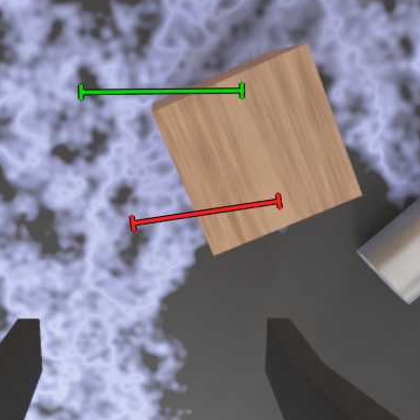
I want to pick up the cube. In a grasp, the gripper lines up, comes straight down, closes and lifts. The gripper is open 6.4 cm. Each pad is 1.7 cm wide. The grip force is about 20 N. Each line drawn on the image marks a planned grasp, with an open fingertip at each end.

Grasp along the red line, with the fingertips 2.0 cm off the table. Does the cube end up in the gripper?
No.
